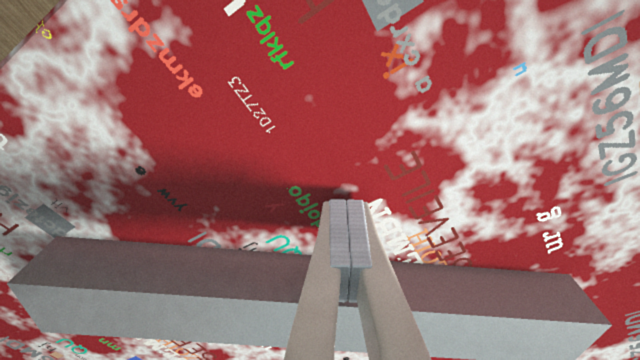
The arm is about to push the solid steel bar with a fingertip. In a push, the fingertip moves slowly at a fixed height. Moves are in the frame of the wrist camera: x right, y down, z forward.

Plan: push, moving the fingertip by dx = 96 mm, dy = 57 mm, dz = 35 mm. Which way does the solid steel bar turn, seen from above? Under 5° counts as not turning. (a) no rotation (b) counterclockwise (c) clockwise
c

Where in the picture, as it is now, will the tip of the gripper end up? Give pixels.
(512, 312)

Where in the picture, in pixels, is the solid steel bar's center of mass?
(317, 301)
